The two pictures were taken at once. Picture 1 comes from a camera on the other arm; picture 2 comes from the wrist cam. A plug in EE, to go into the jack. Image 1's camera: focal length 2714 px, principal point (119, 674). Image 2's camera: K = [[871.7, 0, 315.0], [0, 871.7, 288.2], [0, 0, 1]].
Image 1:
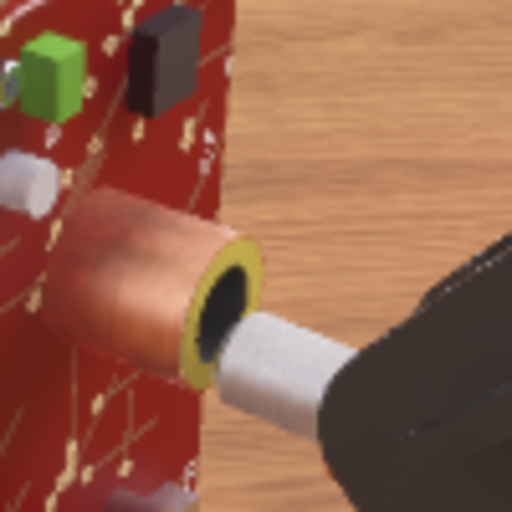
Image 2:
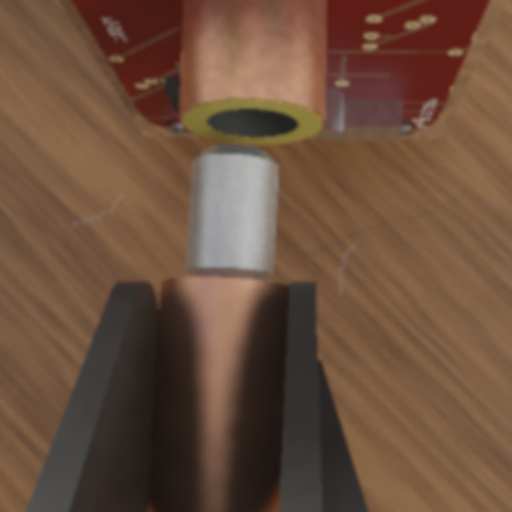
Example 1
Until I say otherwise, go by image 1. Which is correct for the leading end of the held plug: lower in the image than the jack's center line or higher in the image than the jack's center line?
lower

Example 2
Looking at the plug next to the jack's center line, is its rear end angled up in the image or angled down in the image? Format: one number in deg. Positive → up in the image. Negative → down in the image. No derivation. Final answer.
-2.4

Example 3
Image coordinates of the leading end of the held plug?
(232, 353)

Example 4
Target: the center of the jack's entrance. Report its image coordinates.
(222, 314)

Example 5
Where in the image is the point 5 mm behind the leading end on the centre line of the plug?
(278, 372)

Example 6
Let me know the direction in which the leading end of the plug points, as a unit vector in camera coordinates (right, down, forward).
[-0.82, -0.40, 0.41]

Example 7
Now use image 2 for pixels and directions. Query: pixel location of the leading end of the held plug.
(236, 152)

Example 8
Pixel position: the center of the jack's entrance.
(252, 123)

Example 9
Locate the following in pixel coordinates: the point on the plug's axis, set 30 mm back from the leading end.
(220, 442)

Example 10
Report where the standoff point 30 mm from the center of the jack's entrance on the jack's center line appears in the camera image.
(247, 420)

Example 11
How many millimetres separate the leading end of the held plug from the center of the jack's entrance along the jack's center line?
2.4 mm

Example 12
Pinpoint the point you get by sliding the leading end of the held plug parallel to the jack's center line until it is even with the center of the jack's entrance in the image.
(236, 130)

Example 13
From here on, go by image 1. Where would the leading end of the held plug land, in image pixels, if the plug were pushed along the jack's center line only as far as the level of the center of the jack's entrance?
(209, 345)

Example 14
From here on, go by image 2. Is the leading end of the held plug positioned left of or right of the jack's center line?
left

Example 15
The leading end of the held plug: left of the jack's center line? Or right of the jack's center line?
left
